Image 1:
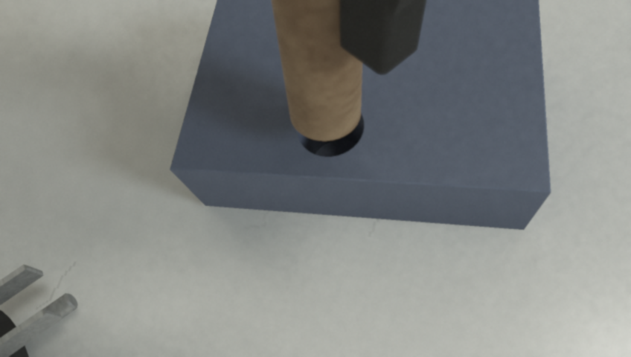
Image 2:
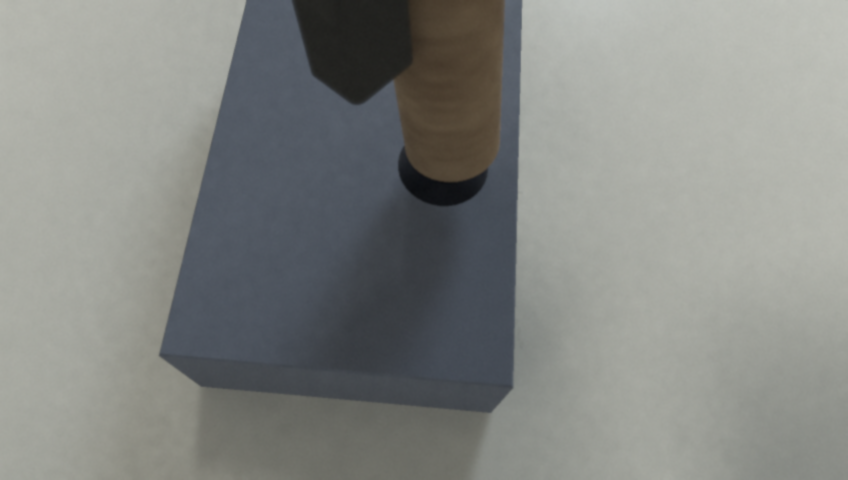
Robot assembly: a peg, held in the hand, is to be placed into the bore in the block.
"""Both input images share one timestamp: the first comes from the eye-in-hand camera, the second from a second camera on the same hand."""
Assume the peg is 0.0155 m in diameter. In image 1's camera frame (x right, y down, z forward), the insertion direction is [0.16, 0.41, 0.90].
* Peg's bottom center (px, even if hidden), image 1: (325, 117)
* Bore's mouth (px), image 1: (330, 126)
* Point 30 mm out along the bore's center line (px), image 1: (309, 41)
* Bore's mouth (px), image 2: (443, 165)
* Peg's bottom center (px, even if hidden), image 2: (452, 149)
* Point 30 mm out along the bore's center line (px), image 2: (459, 51)
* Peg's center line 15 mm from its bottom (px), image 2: (448, 88)
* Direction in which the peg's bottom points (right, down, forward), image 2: [0.09, 0.48, 0.87]
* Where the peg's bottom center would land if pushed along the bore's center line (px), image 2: (449, 167)
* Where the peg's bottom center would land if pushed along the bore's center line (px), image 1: (329, 130)
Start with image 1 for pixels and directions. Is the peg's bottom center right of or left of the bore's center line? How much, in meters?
0.001 m left
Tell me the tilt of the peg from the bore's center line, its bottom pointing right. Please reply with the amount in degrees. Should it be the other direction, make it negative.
-7
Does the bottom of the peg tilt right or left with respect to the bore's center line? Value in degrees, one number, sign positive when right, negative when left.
-7
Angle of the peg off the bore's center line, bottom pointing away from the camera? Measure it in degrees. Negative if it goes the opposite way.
-6
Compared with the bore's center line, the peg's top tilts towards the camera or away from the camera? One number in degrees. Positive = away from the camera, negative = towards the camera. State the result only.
6
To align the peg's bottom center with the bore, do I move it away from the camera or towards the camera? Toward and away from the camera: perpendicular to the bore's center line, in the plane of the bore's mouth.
Away
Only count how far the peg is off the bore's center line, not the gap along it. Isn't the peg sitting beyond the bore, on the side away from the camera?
No
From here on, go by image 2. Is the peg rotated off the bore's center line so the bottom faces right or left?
Right
